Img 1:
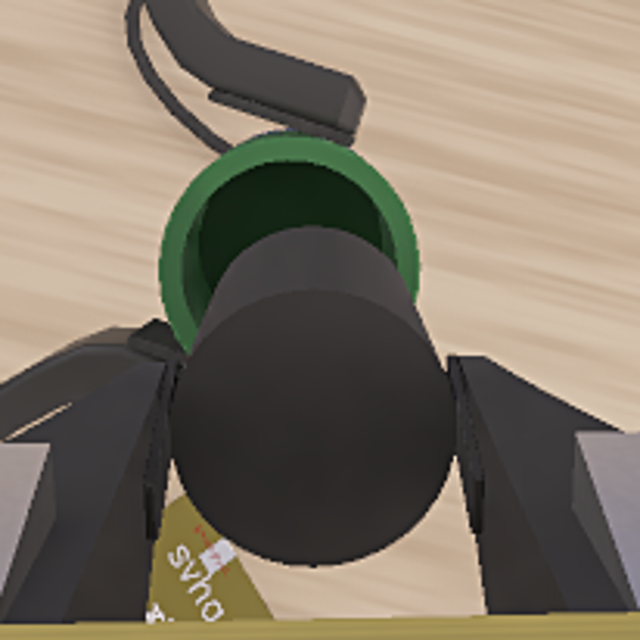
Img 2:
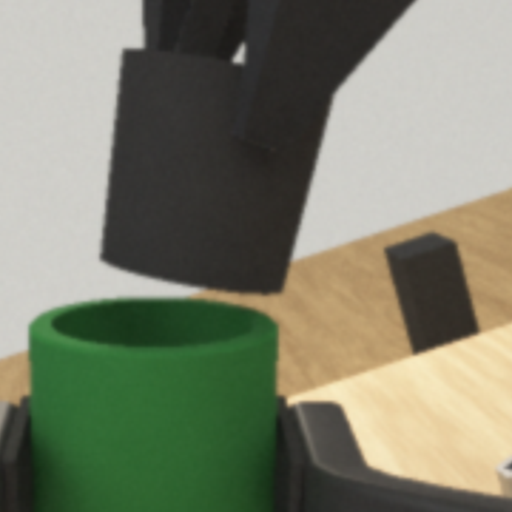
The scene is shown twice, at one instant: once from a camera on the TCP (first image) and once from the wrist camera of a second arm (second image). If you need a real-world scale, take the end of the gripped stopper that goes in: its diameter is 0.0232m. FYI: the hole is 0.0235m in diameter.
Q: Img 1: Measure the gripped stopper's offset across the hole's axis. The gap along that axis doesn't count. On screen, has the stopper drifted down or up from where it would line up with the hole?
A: Down
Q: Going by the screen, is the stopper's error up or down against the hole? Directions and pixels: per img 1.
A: The error is down on the screen.
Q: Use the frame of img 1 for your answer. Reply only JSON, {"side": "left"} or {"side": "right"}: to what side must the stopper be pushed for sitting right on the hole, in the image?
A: {"side": "left"}
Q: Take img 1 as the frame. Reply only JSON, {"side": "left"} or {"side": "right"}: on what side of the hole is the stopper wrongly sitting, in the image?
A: {"side": "right"}
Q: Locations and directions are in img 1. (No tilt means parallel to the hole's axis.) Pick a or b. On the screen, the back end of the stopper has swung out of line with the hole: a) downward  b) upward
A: a
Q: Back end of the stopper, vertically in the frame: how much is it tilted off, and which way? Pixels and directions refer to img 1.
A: 10°, down
